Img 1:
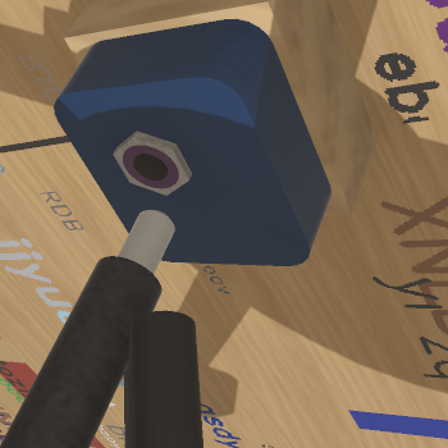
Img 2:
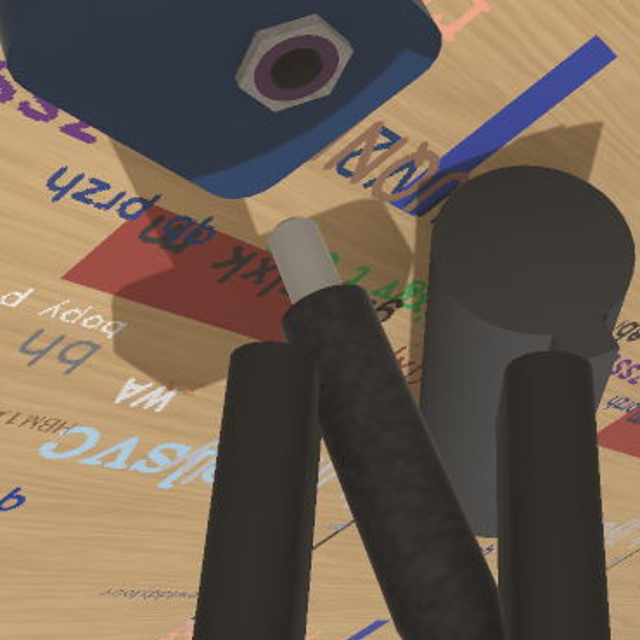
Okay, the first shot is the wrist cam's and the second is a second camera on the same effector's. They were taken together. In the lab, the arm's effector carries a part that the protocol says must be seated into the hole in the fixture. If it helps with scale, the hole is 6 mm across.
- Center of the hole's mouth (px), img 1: (150, 167)
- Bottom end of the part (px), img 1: (158, 219)
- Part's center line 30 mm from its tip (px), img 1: (68, 399)
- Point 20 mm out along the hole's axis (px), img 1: (99, 263)
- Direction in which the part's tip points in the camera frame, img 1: [0.43, -0.74, 0.52]
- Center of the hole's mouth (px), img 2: (296, 68)
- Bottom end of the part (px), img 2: (290, 228)
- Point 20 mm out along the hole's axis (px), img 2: (362, 209)
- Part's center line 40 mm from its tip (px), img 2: (435, 580)
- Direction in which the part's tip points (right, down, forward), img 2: [-0.37, -0.78, 0.50]
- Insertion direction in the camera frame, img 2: [-0.38, -0.77, 0.51]
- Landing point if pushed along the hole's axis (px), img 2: (249, 131)
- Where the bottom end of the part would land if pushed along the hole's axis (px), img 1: (194, 149)
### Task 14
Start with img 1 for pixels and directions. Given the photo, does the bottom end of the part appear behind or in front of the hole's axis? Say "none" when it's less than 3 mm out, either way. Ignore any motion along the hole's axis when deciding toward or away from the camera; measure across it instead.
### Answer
In front
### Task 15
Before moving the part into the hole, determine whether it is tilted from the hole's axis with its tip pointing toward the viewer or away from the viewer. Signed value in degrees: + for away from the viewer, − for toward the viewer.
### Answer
0.6
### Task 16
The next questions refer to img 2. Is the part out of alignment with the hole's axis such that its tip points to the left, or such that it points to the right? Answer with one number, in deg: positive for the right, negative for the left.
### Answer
0.4
